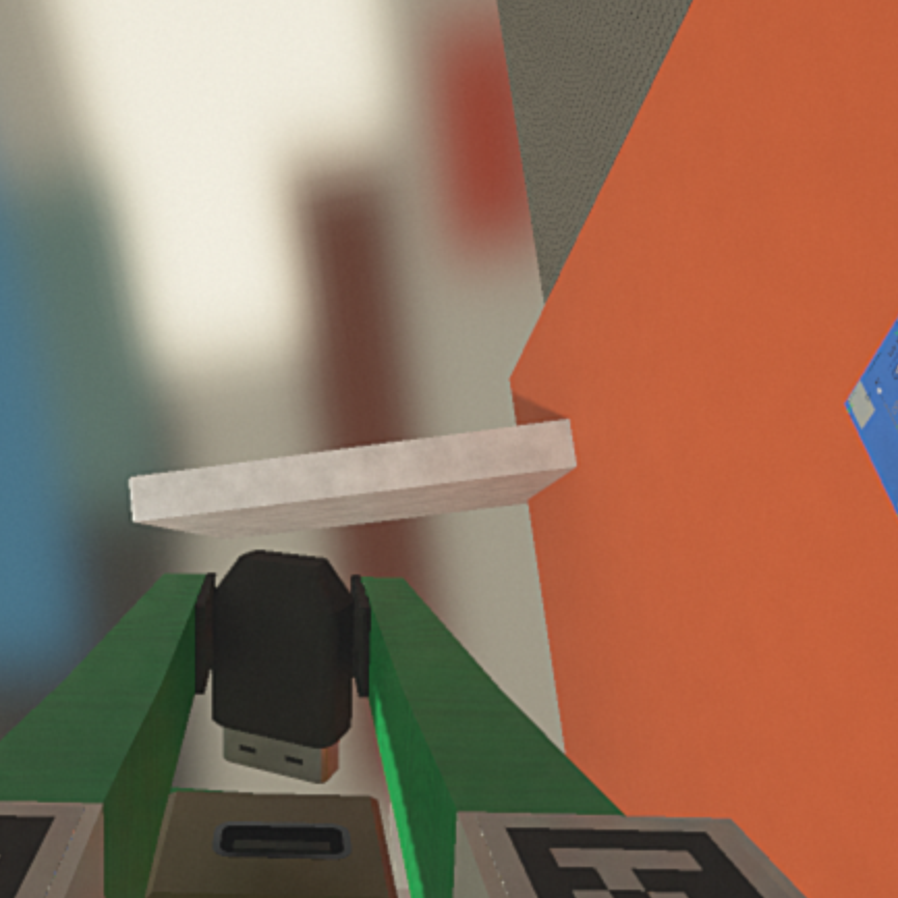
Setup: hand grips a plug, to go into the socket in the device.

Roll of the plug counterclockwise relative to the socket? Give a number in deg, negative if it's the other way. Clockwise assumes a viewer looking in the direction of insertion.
-25.4
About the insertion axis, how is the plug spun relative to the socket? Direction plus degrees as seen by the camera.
CW 25.4°
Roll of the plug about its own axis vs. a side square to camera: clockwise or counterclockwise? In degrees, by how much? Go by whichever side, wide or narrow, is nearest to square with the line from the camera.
25.5° clockwise
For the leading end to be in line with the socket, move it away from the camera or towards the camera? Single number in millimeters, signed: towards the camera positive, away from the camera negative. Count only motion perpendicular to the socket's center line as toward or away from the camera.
8.3
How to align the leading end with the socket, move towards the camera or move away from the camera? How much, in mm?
8.3 mm towards
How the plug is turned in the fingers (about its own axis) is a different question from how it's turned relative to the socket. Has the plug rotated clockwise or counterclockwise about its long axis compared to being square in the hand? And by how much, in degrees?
25.4° clockwise
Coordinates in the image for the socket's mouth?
x=281, y=839
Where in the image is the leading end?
x=280, y=763
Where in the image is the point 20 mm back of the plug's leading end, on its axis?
x=282, y=640
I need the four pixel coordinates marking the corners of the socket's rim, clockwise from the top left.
x=222, y=825, x=341, y=827, x=344, y=855, x=218, y=852
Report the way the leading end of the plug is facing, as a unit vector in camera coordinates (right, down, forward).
[-0.01, 0.99, 0.14]
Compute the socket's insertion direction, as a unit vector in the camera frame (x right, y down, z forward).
[-0.01, 0.99, 0.14]
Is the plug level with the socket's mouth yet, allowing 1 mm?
no
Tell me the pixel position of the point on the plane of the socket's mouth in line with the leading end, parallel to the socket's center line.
x=279, y=810
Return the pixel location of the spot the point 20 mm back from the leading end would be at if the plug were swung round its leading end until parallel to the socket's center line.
x=282, y=639
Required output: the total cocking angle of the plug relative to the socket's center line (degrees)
0.3
